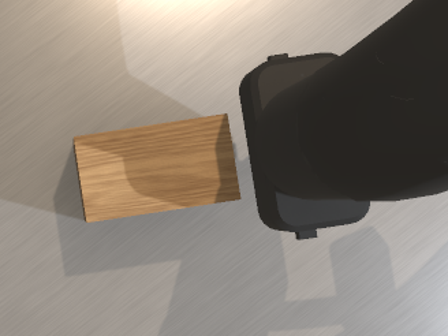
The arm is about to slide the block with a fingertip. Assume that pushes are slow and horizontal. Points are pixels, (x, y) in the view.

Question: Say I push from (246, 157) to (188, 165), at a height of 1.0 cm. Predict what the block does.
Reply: It slides along with almost no turn.
